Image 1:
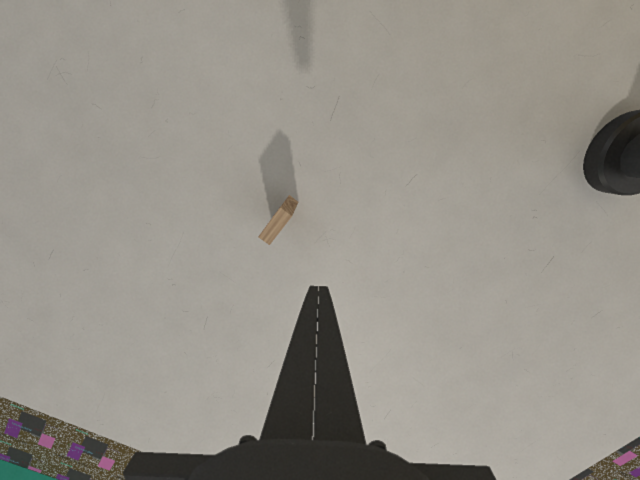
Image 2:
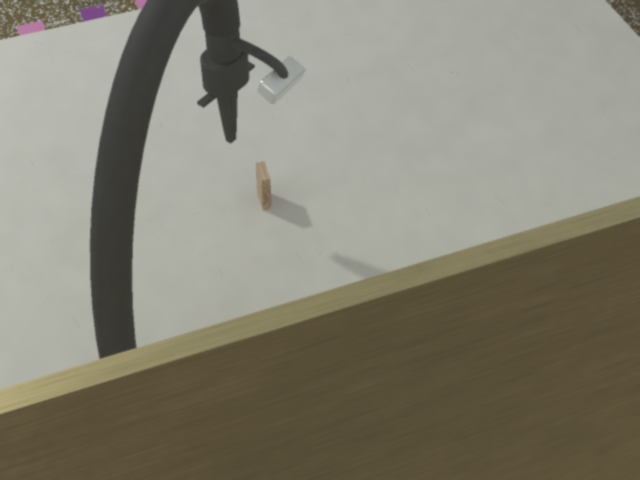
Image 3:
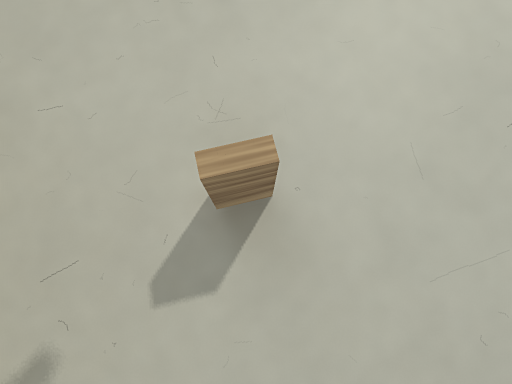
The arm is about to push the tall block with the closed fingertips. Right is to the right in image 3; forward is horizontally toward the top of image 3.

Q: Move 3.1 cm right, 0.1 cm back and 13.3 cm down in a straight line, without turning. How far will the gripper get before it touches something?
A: All the way
